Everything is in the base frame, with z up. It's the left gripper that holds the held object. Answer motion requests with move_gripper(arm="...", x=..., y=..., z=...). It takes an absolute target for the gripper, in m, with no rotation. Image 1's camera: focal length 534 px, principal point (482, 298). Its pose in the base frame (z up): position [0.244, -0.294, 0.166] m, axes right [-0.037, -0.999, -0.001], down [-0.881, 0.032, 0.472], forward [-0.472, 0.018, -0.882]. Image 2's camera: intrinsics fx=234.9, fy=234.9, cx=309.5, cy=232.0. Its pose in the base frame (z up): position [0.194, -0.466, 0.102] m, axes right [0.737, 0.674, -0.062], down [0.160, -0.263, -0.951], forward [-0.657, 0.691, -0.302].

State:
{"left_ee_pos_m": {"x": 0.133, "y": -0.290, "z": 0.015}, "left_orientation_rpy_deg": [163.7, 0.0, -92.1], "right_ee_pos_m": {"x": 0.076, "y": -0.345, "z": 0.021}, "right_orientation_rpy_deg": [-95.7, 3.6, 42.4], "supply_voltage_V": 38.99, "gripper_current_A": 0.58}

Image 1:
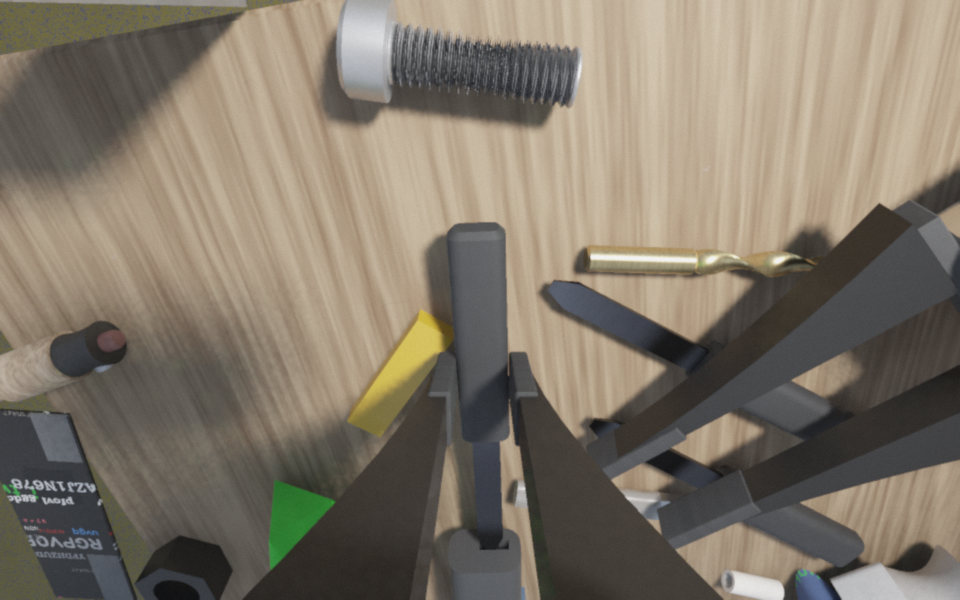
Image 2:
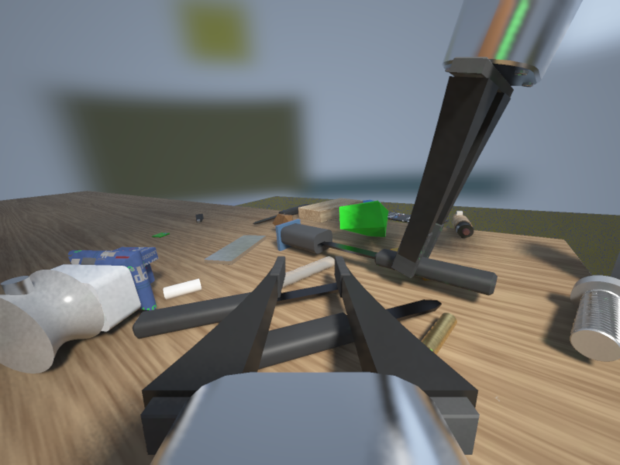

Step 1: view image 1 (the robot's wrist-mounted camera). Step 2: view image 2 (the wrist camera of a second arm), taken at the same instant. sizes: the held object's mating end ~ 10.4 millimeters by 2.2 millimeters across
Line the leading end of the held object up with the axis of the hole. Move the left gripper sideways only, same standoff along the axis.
move_gripper(arm="left", x=0.133, y=-0.291, z=0.013)

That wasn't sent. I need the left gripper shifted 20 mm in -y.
move_gripper(arm="left", x=0.133, y=-0.310, z=0.015)

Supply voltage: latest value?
38.99 V
